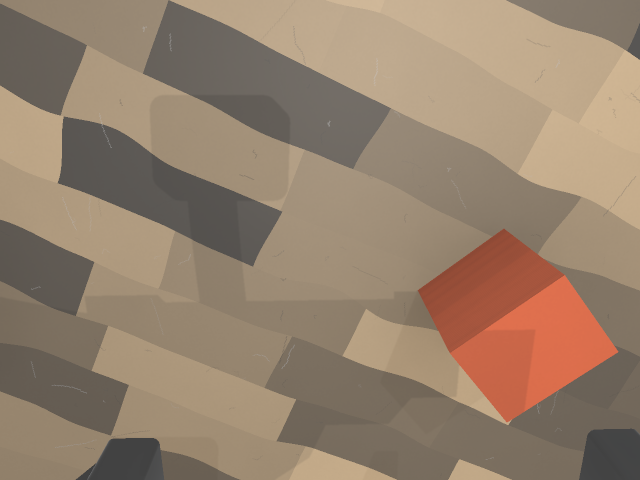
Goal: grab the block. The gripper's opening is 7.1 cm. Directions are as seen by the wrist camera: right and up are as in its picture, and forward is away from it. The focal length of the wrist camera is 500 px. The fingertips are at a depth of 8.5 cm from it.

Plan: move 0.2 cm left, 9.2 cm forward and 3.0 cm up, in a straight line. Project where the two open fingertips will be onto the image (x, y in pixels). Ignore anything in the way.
(240, 265) and (440, 263)

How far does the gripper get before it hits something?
About 4.3 cm
